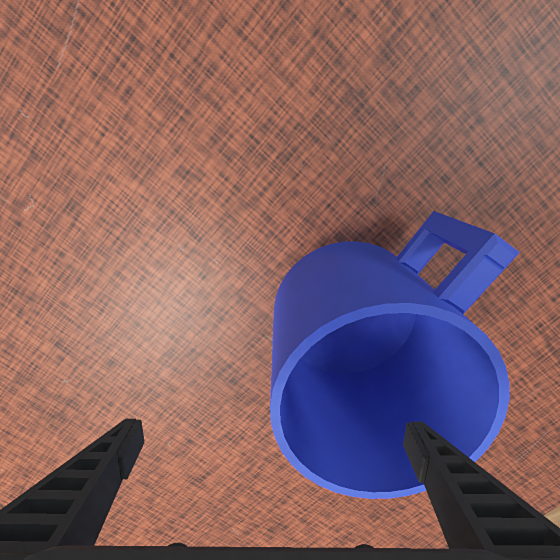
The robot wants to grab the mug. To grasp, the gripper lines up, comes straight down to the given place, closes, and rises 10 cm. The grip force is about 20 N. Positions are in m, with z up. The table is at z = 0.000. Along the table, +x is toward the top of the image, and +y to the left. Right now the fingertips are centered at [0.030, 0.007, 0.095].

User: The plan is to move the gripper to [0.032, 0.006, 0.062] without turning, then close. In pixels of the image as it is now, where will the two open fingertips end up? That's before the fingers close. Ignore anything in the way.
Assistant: [173, 369] and [379, 371]

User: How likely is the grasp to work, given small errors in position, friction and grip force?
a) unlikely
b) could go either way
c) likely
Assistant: c
